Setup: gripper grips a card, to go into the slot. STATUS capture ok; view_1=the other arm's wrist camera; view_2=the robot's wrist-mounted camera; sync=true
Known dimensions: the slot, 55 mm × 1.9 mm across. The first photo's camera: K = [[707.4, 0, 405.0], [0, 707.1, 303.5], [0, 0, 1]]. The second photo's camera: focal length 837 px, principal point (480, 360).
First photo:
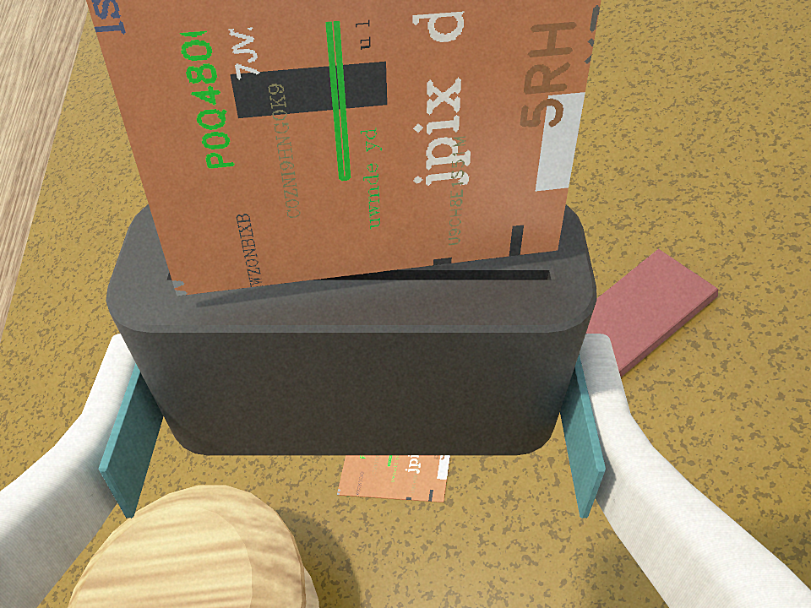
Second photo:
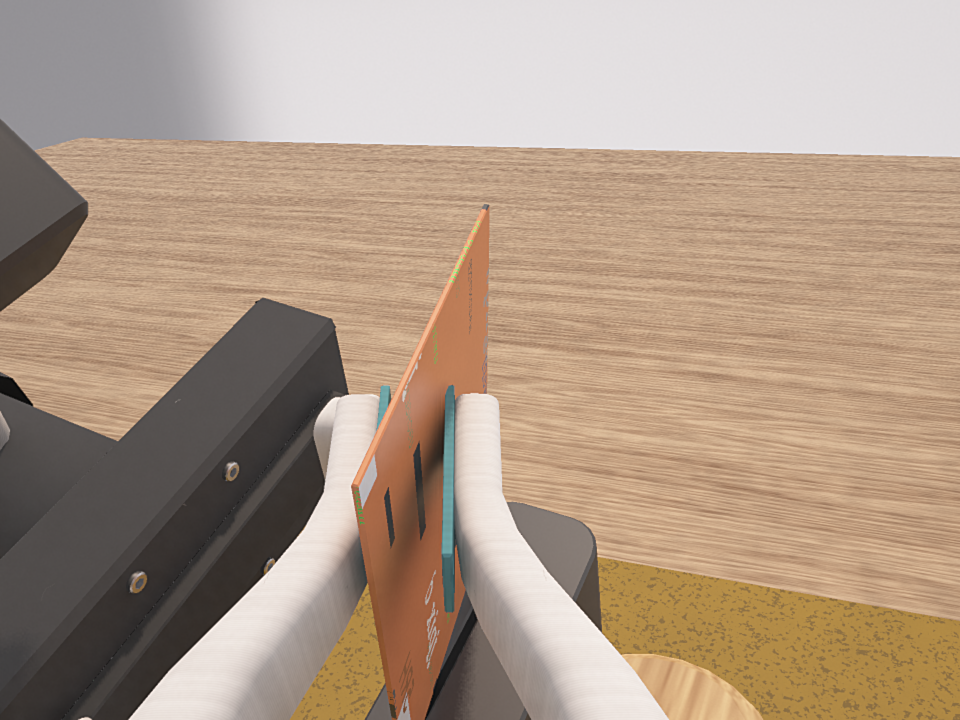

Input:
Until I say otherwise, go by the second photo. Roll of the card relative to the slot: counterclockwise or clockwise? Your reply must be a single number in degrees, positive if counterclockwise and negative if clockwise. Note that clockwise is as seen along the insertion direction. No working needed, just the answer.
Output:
10
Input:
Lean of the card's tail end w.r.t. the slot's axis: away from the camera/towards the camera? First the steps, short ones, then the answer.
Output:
Tip at (448, 638)
50 mm back along its center line: (440, 488)
If it were straight, that would be at (399, 477)
The difference has a component of 20.8 px towards the camera
At about 4.74 px/mm, that's 20.8 / 4.74 = 4.4 mm
Its tail end leans asin(4.4 / 50) = 5° that way, so its tip points away from the camera
So: Towards
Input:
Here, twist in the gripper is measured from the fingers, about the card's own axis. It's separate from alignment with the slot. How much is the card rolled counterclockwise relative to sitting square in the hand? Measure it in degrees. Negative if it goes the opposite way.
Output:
-16
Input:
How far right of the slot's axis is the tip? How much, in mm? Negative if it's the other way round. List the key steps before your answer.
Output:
Tip at (448, 638), slot at (461, 639)
Gap along the axis ≈ 2.2 mm
Pushed straight in, it lands at (449, 644)
Its miss has a component of 12.4 px left
Scale that way ≈ 4.98 px/mm
Offset = 12.4 / 4.98 = 2.5 mm
So: -2.5
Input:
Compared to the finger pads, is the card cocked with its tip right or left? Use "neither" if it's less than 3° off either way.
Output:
neither
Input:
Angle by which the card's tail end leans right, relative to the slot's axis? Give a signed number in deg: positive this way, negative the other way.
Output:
6
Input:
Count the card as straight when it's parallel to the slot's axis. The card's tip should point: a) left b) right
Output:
b
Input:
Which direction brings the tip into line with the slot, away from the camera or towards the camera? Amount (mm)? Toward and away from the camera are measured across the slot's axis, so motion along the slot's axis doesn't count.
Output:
Away, 0.2 mm
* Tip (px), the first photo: (373, 271)
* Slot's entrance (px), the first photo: (361, 272)
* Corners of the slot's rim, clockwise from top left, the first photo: (176, 267), (546, 267), (548, 277), (174, 277)
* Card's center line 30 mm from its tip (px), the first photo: (362, 67)
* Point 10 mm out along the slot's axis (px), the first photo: (357, 223)
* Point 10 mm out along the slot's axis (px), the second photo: (453, 612)
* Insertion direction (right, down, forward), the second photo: [0.13, 0.74, 0.66]
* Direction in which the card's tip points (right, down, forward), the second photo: [0.00, 0.71, 0.71]
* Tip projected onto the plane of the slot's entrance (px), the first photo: (373, 281)
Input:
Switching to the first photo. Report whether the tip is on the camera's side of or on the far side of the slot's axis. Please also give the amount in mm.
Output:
Camera's side, 1.9 mm
